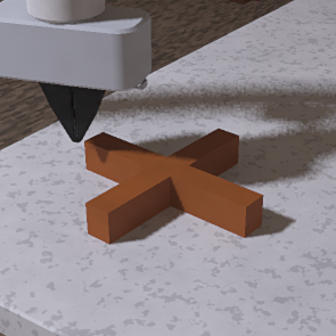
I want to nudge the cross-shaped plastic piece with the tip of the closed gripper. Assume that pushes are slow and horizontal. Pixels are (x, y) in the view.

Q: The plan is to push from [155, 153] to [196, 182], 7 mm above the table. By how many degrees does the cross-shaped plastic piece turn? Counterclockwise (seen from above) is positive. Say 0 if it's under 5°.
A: -23

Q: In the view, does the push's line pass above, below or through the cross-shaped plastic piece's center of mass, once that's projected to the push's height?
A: Above it

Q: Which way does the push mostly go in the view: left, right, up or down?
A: right
